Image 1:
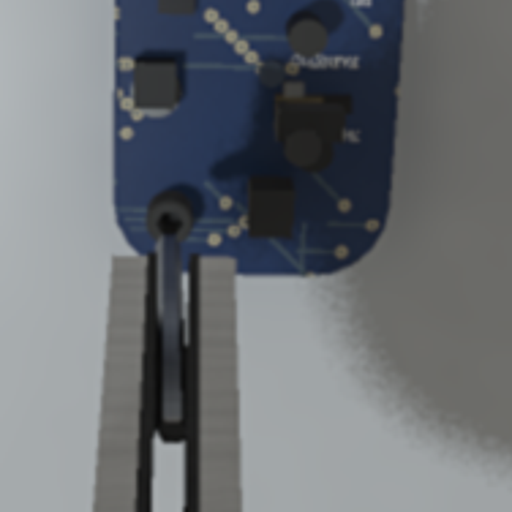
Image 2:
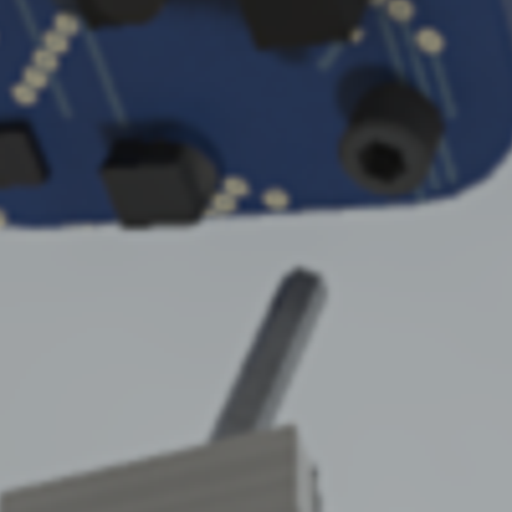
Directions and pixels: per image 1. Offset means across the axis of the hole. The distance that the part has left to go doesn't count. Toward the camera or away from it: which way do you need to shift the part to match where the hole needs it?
Away
